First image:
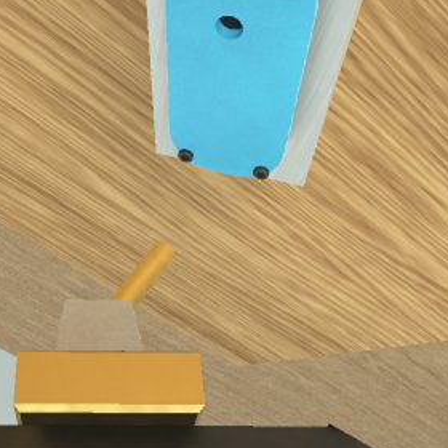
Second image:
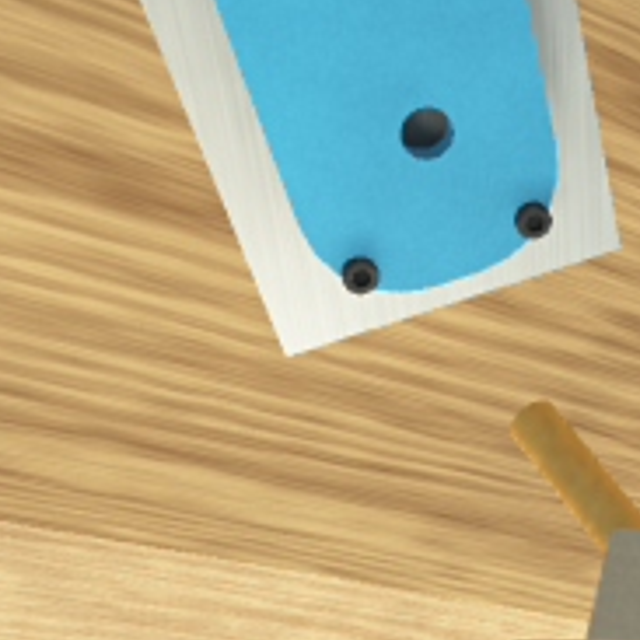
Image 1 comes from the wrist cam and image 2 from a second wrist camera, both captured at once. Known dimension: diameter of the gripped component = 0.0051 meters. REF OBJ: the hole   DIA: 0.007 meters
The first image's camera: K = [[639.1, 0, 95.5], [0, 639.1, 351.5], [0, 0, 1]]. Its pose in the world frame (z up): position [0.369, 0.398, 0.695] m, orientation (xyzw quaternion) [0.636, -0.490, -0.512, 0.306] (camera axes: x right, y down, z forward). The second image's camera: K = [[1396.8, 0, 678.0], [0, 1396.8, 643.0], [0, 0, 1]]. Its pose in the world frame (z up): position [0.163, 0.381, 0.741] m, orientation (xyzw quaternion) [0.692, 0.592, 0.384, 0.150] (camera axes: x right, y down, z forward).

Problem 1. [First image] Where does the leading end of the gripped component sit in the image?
(164, 251)

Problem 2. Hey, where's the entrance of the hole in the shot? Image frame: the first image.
(229, 27)

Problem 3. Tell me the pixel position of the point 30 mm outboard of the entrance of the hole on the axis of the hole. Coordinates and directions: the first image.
(191, 123)

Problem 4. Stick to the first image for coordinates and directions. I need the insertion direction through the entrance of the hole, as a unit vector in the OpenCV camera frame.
[0.35, -0.89, 0.29]

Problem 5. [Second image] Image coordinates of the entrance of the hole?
(427, 133)

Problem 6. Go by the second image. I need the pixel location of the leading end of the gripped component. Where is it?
(532, 420)

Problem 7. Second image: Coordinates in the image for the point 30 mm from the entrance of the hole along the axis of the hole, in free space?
(489, 244)

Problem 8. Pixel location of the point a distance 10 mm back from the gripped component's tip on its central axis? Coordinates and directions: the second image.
(586, 488)

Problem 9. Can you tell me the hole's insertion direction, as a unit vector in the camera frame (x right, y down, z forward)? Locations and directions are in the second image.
[-0.35, -0.66, 0.66]

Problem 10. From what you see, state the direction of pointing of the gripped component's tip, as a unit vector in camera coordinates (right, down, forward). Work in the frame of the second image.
[-0.56, -0.71, 0.43]

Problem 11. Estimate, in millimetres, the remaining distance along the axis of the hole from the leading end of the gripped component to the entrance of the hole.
63.6 mm

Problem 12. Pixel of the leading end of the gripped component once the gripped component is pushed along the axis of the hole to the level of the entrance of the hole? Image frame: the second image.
(391, 144)

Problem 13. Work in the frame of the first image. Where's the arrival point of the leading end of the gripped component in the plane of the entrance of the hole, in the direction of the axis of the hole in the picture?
(248, 31)

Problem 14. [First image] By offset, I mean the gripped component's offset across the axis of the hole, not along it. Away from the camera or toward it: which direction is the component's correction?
Away from the camera.

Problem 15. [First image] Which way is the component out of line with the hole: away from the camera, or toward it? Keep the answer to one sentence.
It is out of line toward the camera.

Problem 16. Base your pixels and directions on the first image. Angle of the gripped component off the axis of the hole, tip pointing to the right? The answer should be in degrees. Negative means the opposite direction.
15

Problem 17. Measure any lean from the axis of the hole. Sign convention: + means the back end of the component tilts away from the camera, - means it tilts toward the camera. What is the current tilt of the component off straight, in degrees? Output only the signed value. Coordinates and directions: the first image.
-11

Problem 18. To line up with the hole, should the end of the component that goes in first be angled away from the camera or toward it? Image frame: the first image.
toward
